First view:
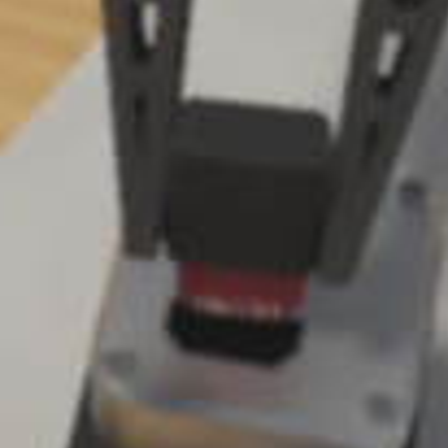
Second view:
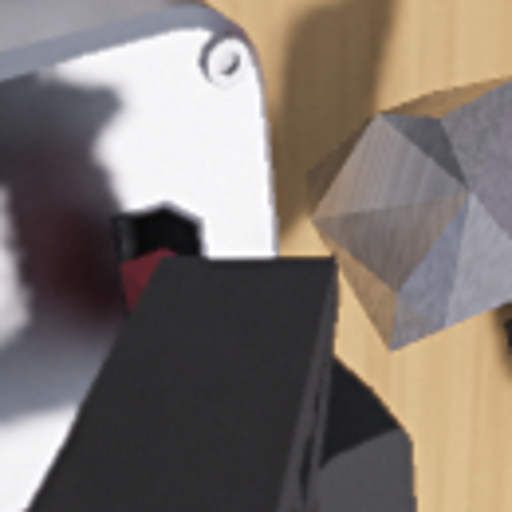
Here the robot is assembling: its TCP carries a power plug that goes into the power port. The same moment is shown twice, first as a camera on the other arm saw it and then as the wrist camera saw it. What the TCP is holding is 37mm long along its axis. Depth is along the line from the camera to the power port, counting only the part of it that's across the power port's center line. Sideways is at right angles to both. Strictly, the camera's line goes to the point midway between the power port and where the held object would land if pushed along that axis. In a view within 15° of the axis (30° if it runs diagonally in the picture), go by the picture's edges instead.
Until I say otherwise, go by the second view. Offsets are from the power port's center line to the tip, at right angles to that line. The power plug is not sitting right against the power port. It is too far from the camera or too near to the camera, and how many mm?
Too near to the camera, by 2 mm.

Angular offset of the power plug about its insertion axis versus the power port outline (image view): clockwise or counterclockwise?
counterclockwise

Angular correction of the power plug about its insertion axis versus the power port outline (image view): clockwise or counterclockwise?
clockwise

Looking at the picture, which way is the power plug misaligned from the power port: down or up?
Down
